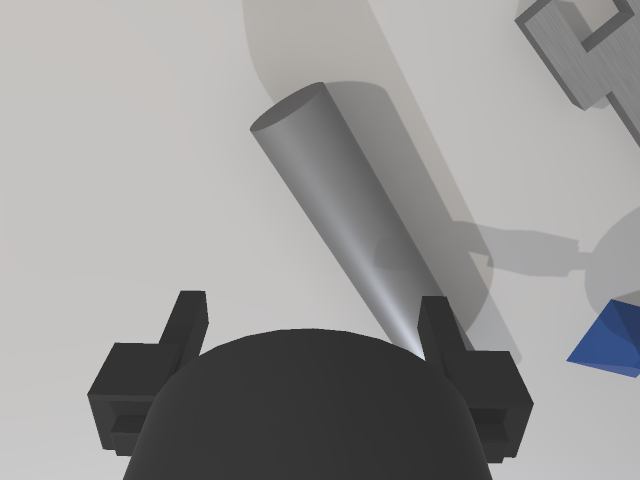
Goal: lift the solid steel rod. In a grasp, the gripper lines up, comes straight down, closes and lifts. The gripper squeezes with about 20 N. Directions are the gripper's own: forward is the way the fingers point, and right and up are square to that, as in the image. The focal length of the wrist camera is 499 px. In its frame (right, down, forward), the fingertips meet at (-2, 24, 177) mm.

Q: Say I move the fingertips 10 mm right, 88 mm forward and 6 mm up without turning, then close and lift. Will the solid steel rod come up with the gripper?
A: No.

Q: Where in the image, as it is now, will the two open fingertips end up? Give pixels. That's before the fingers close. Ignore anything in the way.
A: (261, 189) and (411, 193)
